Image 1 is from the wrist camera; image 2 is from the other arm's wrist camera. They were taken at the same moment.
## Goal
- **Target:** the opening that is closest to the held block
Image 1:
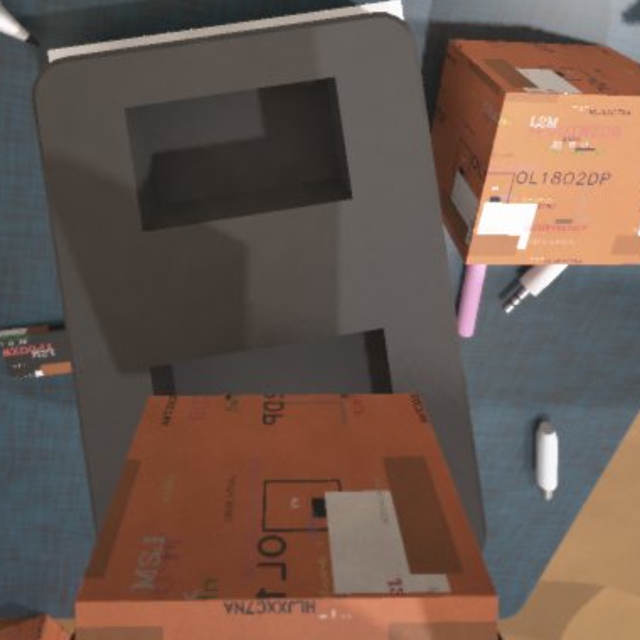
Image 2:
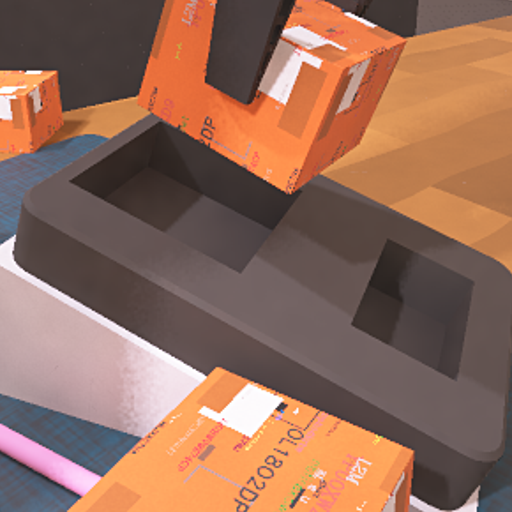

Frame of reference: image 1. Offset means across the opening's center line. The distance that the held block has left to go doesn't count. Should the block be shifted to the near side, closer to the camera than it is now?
No

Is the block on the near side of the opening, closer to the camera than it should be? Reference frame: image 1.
Yes

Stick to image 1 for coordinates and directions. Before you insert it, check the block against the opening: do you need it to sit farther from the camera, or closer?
Farther

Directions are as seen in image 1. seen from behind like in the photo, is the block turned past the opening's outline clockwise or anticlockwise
clockwise

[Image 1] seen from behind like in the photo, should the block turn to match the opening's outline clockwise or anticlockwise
anticlockwise

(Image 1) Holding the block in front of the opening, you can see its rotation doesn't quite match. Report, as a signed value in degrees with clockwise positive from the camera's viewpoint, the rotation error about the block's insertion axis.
+8.2 degrees
